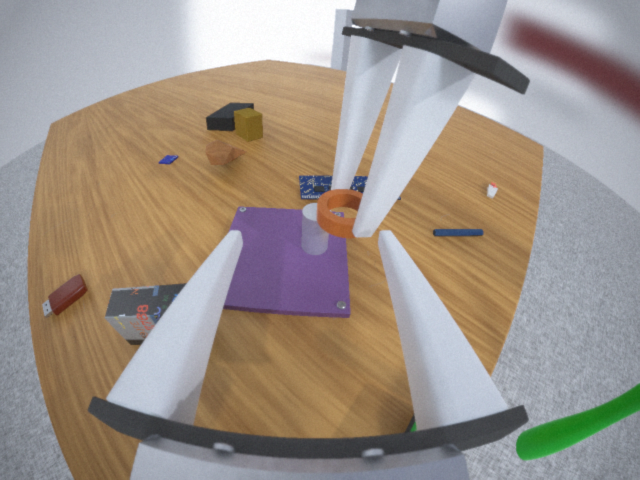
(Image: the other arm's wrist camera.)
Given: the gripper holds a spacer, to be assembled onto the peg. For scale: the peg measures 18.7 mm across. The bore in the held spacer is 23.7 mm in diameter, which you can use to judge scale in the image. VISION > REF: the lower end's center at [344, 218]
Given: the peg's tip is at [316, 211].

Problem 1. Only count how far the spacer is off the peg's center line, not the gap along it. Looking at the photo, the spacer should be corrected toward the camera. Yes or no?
No
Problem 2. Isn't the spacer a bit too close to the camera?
Yes
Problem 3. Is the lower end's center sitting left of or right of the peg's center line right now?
right
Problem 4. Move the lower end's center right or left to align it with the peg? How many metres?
0.0179 m left
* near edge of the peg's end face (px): [315, 220]
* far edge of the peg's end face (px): [318, 203]
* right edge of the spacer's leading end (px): [373, 222]
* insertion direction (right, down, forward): [-0.06, 0.72, 0.69]
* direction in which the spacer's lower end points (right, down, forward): [-0.06, 0.72, 0.69]
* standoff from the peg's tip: 0.0046 m
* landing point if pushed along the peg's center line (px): [344, 224]
